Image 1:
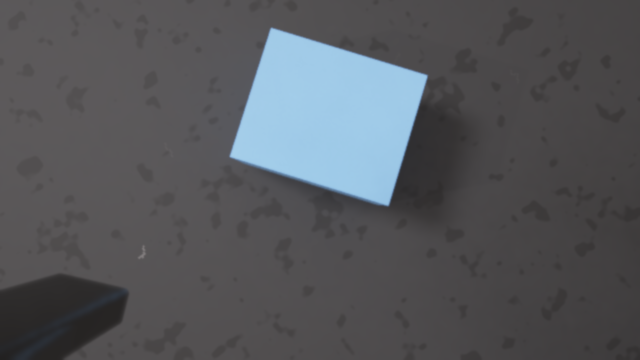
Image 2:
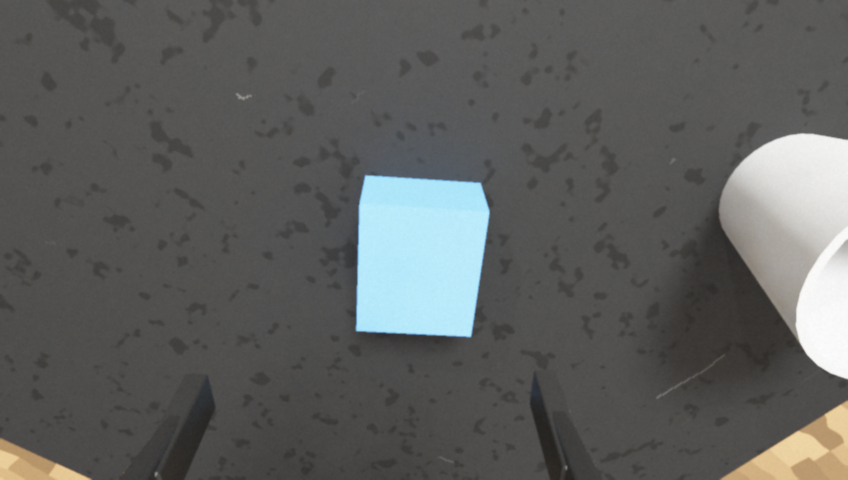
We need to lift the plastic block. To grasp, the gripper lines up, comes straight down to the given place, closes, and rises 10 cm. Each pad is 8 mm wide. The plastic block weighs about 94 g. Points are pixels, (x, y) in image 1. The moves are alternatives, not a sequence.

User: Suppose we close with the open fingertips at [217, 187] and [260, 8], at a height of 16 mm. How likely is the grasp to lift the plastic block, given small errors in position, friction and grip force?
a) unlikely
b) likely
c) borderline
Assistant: a

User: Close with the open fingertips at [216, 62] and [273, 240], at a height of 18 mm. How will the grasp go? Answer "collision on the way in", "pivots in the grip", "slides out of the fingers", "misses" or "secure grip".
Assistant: slides out of the fingers

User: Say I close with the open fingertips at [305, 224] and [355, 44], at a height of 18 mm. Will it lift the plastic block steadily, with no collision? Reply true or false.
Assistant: true

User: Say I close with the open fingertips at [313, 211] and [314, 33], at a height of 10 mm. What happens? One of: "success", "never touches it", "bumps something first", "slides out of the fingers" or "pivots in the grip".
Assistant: success

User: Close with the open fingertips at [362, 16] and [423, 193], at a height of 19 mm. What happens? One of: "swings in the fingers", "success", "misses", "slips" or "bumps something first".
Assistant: slips

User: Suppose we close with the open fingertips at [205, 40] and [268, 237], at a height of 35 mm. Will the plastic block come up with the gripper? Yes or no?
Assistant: No
